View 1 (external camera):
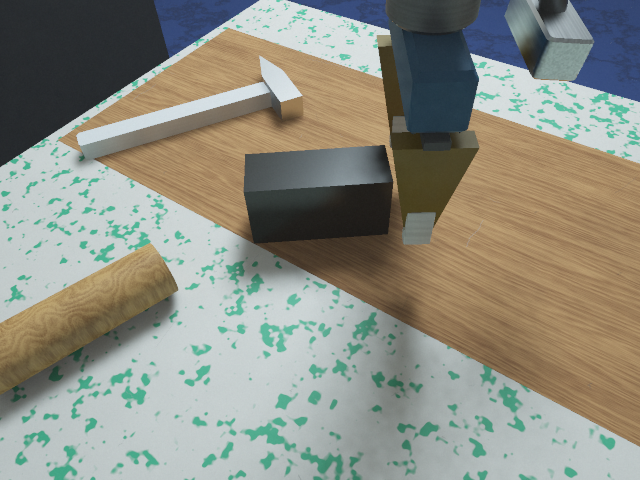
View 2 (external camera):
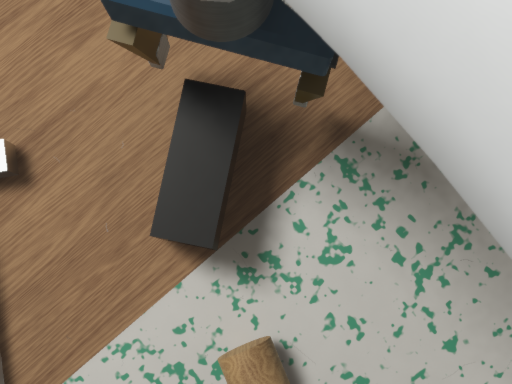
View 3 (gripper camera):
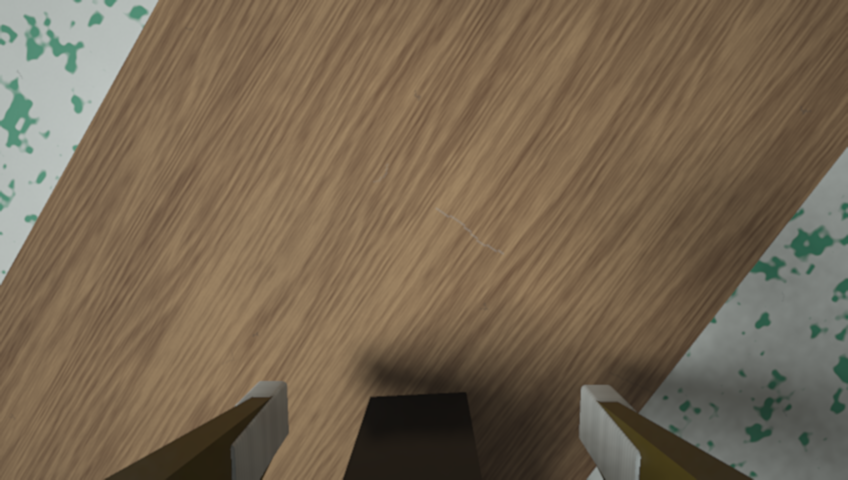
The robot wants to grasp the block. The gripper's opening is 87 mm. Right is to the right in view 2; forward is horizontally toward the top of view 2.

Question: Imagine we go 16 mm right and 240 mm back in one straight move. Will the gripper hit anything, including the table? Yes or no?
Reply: Yes
